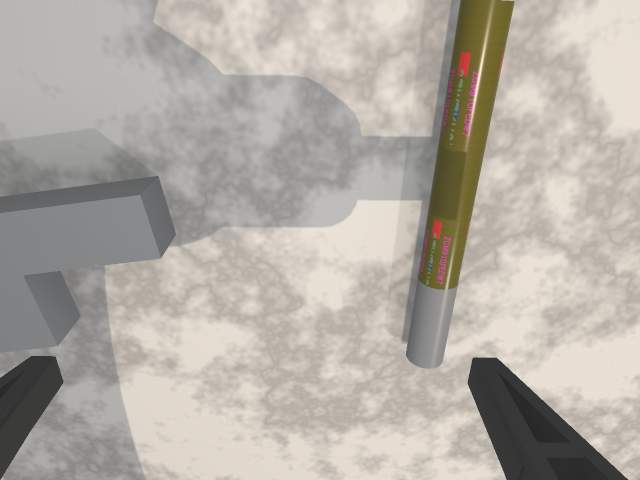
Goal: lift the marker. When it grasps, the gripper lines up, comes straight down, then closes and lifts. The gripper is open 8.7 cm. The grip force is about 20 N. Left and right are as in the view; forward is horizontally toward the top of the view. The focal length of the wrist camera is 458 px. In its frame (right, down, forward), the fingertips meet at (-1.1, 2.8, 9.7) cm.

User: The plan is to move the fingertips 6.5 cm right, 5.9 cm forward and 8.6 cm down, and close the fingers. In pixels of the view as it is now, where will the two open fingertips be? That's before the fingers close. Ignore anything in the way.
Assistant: (349, 41) and (616, 44)

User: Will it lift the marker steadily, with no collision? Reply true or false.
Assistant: true

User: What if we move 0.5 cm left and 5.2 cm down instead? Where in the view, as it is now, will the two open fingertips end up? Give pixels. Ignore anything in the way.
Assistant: (127, 252) and (404, 254)
